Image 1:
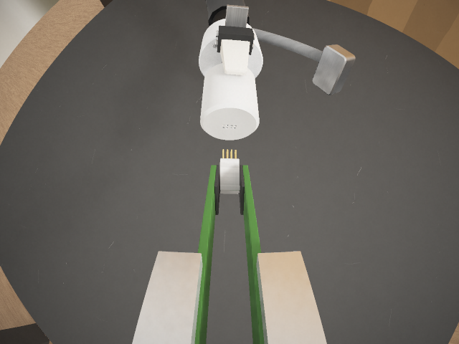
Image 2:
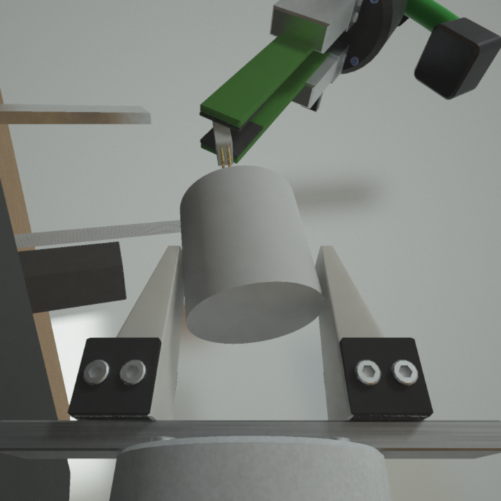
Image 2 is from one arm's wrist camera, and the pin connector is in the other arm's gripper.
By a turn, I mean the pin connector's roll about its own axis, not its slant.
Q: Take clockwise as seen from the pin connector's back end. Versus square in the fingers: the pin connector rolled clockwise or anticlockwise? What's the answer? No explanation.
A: clockwise
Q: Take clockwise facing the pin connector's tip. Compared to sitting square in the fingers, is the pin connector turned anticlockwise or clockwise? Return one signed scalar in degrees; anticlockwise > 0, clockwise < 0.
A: 5
